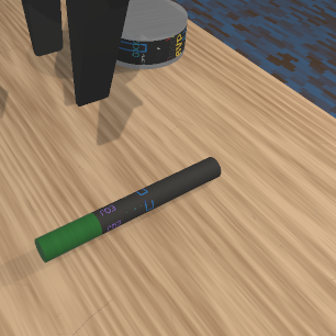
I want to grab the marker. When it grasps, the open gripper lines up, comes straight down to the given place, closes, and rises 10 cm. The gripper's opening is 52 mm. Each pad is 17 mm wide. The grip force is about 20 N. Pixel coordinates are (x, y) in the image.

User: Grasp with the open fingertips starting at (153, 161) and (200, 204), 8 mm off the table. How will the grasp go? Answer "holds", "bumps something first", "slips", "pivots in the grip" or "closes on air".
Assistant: holds
